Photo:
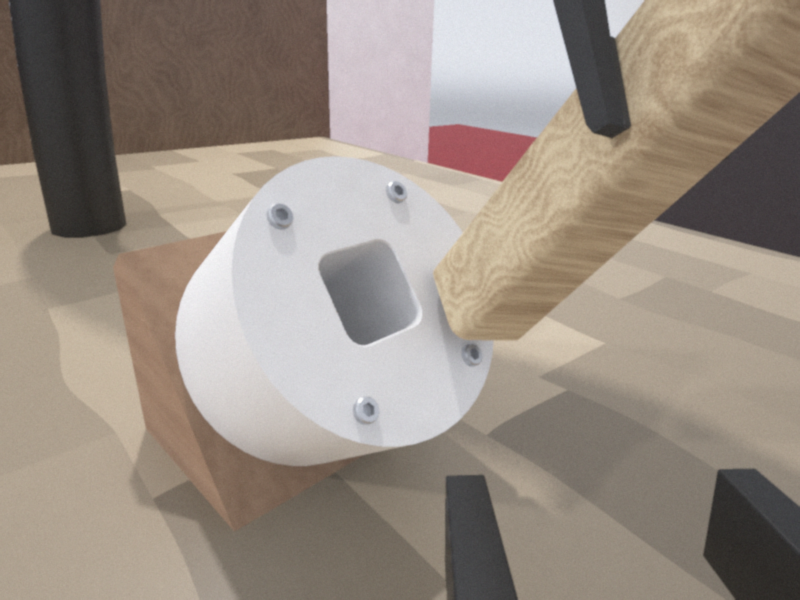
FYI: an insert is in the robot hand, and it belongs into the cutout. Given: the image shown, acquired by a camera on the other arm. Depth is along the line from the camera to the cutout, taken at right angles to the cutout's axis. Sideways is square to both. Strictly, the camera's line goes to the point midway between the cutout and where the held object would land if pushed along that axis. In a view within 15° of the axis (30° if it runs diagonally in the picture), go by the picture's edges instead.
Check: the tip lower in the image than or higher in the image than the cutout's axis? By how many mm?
Lower, 17 mm

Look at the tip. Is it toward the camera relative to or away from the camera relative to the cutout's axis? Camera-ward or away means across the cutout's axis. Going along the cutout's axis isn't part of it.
Away

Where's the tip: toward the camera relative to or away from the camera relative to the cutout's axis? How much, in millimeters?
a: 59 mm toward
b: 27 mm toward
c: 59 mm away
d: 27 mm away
d

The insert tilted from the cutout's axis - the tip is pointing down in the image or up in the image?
Down

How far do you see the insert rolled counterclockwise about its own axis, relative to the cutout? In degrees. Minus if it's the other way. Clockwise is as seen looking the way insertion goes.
-22

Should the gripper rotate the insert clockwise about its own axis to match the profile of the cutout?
No
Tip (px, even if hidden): (476, 304)
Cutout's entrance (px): (372, 290)
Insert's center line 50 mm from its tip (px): (591, 181)
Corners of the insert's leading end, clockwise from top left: (431, 269), (495, 274), (521, 339), (454, 338)
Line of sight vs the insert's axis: 49 degrees
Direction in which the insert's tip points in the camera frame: [-0.42, 0.56, 0.72]
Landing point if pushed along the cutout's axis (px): (463, 310)
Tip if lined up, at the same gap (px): (383, 283)
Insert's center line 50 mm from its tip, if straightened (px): (626, 233)
